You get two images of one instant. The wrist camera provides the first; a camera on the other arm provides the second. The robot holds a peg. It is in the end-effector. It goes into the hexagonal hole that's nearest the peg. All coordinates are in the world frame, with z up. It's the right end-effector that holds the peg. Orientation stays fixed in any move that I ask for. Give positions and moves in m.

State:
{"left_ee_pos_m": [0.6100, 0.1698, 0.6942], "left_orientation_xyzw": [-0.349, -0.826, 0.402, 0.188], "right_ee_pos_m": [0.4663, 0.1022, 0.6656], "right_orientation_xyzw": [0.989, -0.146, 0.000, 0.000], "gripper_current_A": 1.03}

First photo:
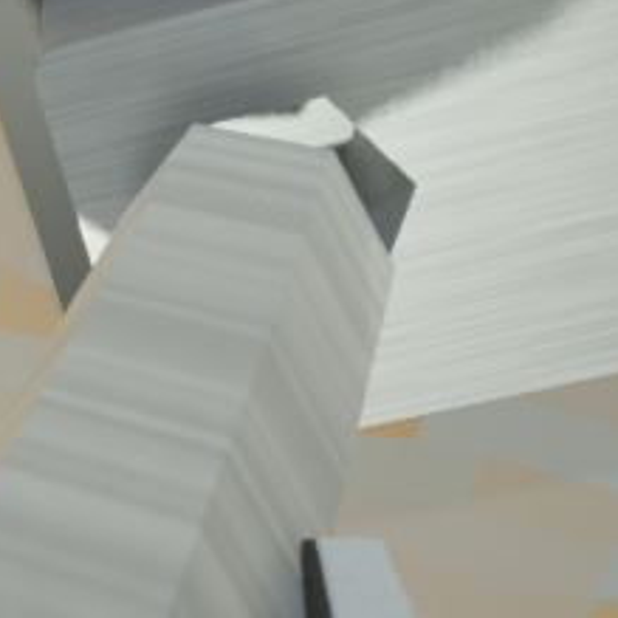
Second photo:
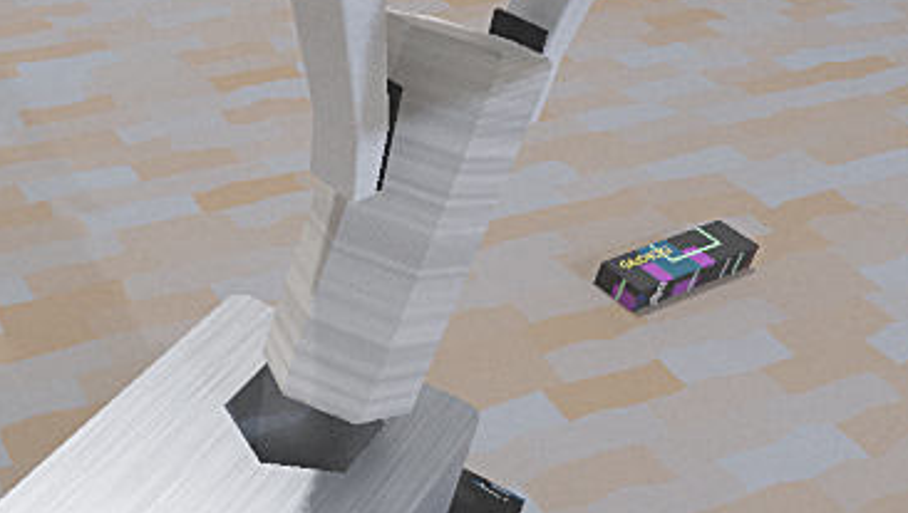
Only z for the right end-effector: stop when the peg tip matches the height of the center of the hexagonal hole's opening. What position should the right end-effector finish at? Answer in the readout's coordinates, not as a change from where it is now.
[0.4663, 0.1022, 0.6562]

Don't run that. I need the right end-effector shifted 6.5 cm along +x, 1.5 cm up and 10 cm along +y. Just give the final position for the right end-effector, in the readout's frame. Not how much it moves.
[0.5313, 0.2022, 0.6806]

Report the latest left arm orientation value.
[-0.349, -0.826, 0.402, 0.188]
